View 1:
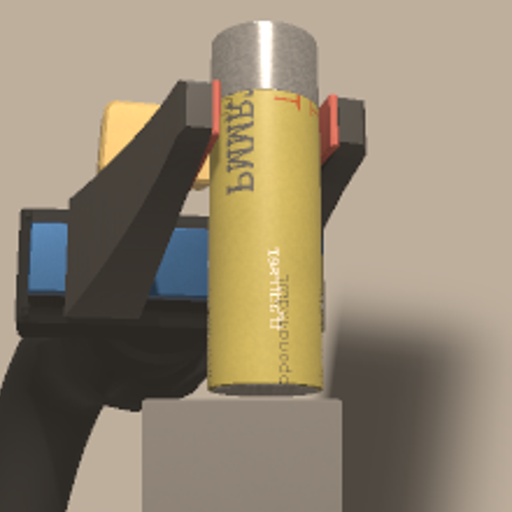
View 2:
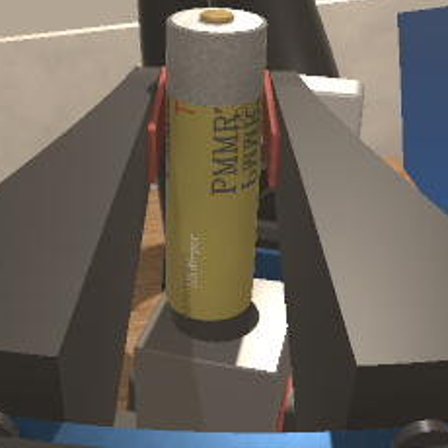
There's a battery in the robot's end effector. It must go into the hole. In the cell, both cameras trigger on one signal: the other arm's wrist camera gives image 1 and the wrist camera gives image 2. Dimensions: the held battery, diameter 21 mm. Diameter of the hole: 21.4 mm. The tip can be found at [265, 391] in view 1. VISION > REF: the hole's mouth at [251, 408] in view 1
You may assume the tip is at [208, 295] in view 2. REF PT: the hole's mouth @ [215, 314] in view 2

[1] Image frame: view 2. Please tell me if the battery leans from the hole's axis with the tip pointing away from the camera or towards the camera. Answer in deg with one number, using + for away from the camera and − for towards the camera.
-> 0.0

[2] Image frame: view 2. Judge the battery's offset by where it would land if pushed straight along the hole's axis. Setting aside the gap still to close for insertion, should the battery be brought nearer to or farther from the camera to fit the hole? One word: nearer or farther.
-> nearer

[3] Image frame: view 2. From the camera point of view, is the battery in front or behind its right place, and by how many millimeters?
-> Behind, 4.1 mm

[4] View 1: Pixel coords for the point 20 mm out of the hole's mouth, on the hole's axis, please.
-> [251, 302]

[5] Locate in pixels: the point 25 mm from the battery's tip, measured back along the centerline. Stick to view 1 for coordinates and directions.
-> [265, 258]

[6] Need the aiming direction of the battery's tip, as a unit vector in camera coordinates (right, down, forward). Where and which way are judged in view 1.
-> [0.00, 1.00, -0.03]

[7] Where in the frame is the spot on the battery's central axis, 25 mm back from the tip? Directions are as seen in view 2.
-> [211, 209]

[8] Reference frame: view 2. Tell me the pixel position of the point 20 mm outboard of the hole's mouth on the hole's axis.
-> [217, 246]

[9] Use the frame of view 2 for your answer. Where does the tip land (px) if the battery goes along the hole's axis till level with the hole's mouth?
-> [208, 304]

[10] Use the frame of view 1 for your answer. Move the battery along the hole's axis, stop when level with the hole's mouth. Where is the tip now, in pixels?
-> [265, 406]
